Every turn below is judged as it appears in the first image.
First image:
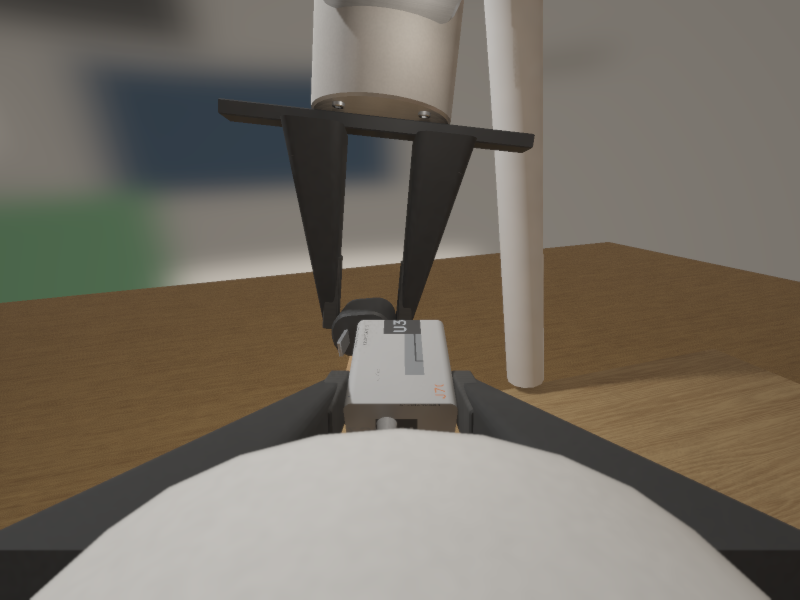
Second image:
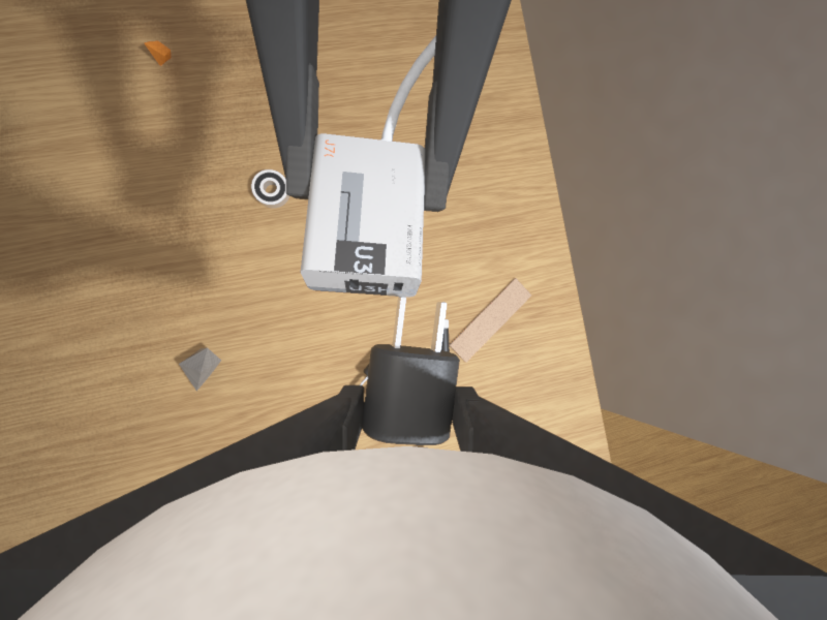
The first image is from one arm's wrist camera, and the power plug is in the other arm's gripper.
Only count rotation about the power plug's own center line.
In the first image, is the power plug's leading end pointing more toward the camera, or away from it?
toward
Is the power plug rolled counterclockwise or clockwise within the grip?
counterclockwise
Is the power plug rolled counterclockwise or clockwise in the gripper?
counterclockwise
